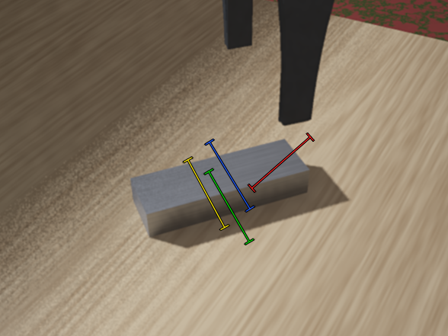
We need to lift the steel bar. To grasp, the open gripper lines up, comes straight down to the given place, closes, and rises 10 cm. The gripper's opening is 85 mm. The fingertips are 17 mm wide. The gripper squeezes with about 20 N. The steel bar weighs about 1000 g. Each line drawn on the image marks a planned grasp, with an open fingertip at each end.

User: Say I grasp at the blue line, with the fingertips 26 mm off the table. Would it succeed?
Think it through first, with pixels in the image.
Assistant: Open fingertips: [209, 142] and [249, 208]
Way in: clear.
Between the pads: nothing. They close 3 mm short of it.
Answer: No.
